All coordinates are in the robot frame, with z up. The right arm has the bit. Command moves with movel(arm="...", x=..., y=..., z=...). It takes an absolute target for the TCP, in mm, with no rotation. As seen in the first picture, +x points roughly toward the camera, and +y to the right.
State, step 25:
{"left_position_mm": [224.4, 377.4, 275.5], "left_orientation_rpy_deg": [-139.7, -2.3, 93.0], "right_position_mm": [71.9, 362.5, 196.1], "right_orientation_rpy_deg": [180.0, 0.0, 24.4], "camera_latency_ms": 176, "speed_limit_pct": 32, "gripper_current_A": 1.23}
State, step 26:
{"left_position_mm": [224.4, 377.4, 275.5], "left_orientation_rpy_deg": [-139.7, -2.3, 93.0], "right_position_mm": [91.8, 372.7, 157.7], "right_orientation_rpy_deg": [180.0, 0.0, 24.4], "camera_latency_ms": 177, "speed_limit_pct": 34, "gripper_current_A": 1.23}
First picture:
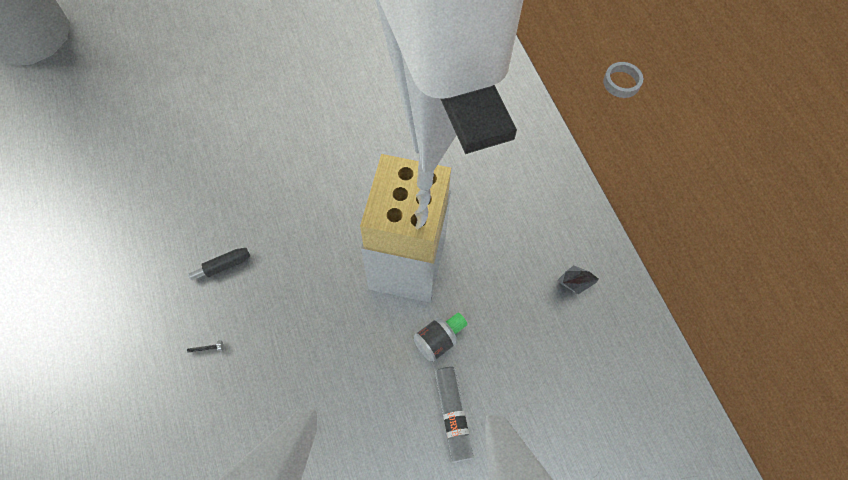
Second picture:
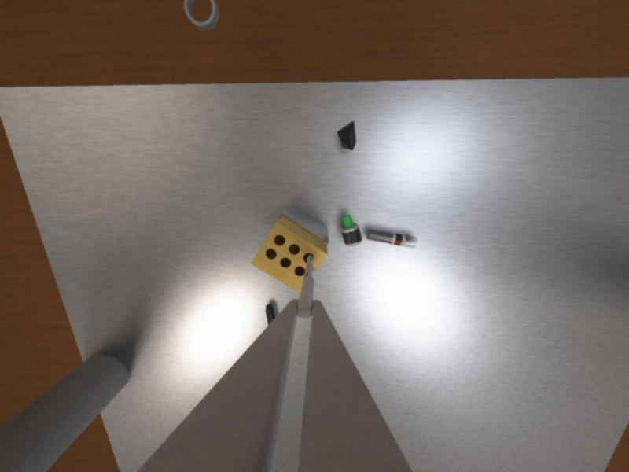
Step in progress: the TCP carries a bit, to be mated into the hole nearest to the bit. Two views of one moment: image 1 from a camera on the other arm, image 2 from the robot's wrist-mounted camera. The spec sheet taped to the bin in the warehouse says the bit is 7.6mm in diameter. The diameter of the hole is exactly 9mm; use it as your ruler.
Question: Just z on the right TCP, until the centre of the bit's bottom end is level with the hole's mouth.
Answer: movel(arm="right", x=91.8, y=372.7, z=157.4)
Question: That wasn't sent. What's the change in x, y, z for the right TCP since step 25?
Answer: [19.9, 10.2, -38.4]
